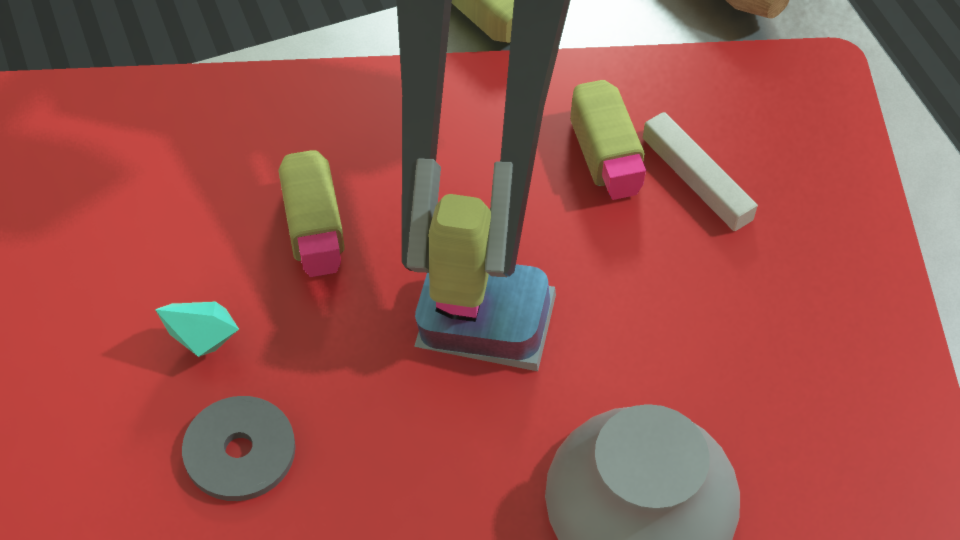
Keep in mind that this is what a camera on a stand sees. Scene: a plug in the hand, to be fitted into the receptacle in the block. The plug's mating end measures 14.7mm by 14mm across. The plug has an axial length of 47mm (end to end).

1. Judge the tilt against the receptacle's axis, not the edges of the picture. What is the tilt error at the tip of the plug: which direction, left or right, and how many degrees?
Left, 8°
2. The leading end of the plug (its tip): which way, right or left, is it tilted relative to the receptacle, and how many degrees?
Left, 8°
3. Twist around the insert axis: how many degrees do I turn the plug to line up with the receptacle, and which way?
3°, clockwise
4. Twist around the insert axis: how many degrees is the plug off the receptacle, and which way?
3°, counterclockwise
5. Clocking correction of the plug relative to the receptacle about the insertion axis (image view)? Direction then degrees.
CW 3 deg
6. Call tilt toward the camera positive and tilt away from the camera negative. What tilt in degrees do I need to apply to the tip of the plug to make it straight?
-2°
